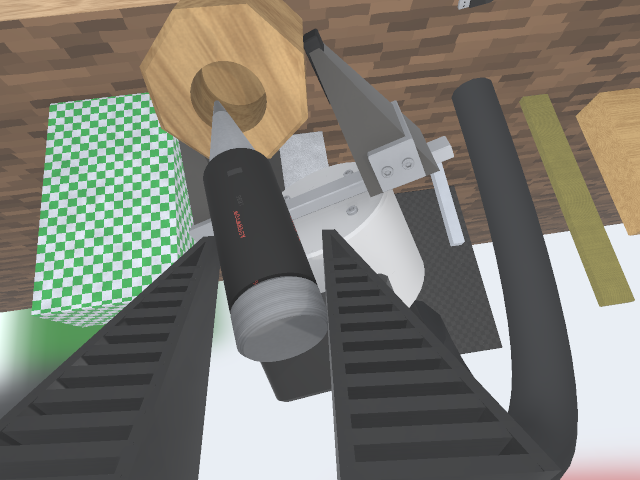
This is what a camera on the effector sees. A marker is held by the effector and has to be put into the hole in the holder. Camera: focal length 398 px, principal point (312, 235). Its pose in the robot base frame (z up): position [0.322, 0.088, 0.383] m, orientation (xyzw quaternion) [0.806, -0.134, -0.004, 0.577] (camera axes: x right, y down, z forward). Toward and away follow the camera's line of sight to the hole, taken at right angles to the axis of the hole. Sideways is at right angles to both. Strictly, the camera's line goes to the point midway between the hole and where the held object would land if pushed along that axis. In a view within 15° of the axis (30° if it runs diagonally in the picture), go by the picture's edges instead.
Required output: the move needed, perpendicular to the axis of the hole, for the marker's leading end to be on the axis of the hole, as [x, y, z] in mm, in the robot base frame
[3.7, -0.5, 0.3]
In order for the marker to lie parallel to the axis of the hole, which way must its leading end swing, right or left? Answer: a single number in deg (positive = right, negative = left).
+17
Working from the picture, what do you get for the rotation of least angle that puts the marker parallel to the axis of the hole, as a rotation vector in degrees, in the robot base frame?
[-9, -12, 6]
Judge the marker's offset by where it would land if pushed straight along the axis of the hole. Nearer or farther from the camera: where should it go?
nearer
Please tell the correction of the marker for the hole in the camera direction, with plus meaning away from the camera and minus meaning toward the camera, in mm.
-2 mm
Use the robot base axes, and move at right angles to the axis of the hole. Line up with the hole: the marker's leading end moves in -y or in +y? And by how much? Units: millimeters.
1 mm -y
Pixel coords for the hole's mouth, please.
(228, 99)
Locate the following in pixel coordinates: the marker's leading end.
(216, 103)
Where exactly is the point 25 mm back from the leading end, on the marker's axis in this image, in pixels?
(230, 148)
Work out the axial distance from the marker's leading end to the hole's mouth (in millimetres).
2
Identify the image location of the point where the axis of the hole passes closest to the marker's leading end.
(228, 101)
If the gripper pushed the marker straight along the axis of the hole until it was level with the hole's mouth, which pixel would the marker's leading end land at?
(217, 100)
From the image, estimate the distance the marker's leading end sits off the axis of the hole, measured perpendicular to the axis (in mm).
4
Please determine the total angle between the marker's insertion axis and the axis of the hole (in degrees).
17
